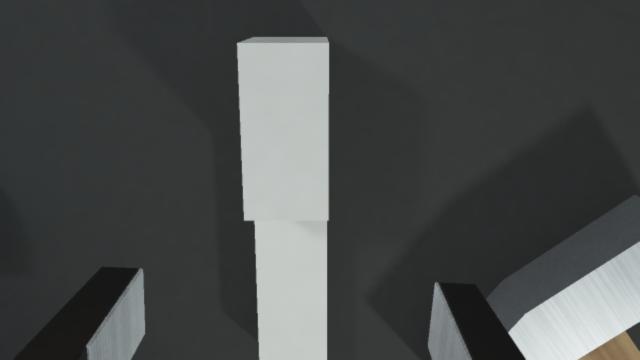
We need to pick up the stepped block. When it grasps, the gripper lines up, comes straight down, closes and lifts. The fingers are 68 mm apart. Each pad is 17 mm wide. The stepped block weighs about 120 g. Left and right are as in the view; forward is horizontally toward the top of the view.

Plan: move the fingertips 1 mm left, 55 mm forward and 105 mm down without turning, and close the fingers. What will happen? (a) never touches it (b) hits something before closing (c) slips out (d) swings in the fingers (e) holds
e

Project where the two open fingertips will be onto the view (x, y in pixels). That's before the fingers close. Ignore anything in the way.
(209, 40) and (386, 50)

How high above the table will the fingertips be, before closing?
15 mm

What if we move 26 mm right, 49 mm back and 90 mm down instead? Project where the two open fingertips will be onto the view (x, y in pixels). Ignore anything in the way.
(282, 306) and (448, 314)

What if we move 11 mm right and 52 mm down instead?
(225, 224) and (435, 235)

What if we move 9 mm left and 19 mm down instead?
(131, 268) and (385, 280)

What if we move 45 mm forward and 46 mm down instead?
(176, 85) and (410, 97)

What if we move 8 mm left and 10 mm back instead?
(113, 338) and (394, 350)
